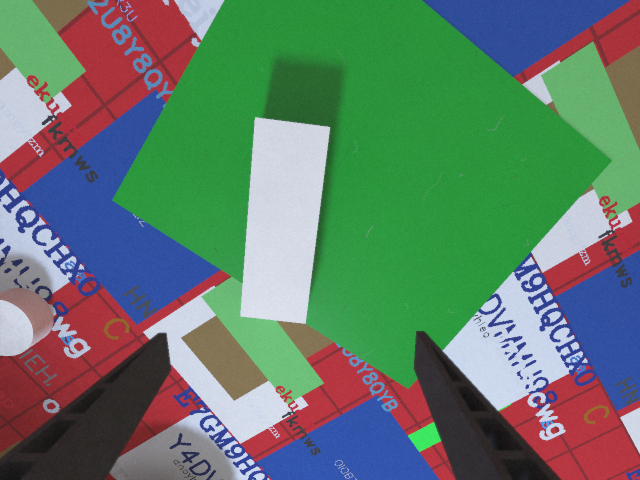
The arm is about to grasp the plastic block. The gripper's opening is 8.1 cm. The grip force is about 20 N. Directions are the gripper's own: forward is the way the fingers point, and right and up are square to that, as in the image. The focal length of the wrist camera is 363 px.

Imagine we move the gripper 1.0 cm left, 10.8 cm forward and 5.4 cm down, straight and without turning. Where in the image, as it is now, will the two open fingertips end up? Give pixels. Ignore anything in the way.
(229, 333) and (352, 332)

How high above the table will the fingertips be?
4.4 cm

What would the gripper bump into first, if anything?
Nothing

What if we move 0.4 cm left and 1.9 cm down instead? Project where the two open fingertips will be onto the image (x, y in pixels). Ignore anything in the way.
(163, 401) and (399, 400)

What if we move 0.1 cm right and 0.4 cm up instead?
(169, 339) and (417, 338)

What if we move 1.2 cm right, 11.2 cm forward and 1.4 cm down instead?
(261, 274) and (388, 273)

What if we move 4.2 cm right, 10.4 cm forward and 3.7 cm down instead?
(309, 312) and (437, 311)

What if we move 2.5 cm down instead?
(177, 414) and (410, 413)

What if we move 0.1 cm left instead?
(164, 351) and (410, 350)

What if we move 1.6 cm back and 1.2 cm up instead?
(141, 345) and (431, 343)

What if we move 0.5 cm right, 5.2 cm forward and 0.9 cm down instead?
(225, 307) and (397, 306)
